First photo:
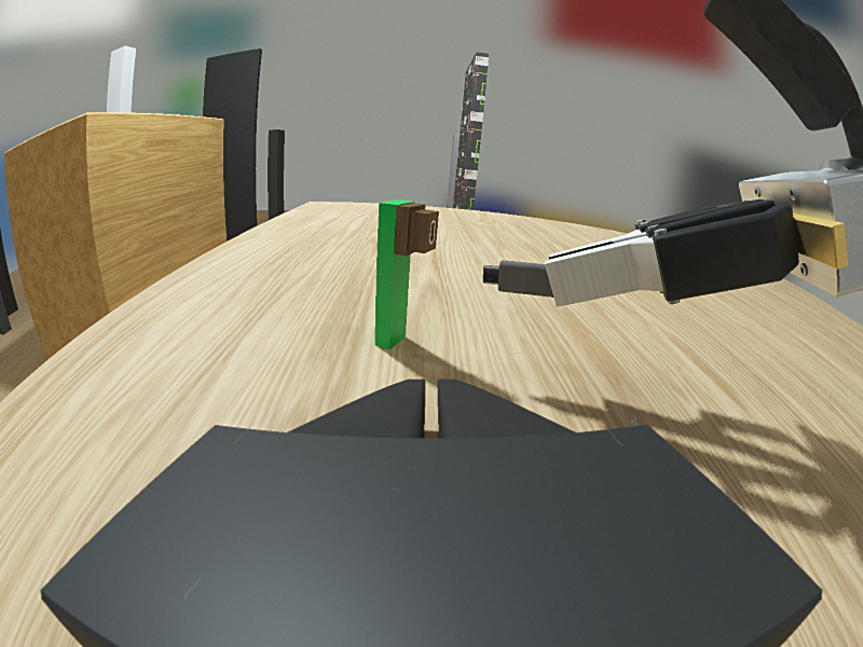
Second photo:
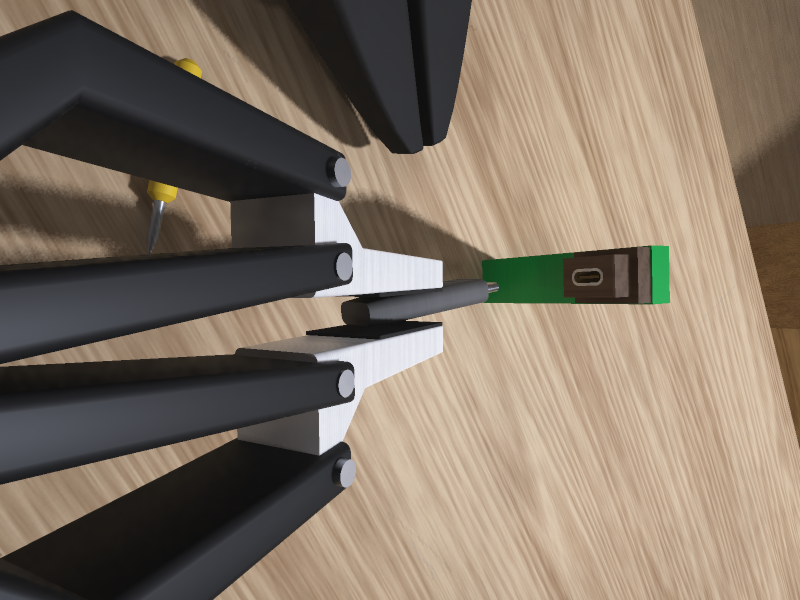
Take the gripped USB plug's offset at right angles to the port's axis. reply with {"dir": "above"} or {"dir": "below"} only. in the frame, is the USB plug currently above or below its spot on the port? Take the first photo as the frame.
{"dir": "below"}
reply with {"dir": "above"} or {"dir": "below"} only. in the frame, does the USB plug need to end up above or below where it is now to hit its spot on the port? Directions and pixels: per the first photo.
{"dir": "above"}
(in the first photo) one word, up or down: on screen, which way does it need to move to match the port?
up
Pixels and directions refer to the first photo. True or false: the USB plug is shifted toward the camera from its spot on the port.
False
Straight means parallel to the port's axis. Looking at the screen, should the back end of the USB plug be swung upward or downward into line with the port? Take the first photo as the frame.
downward
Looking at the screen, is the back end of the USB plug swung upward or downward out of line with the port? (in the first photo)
upward
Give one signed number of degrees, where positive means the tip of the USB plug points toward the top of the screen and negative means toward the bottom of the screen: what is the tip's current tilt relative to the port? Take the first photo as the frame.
-7.1
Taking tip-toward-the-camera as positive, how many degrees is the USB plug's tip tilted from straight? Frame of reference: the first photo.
4.8 degrees
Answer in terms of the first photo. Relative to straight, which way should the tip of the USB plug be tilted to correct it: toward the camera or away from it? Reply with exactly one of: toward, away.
away
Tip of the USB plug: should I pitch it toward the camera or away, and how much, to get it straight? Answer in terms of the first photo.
Away, 4.8°
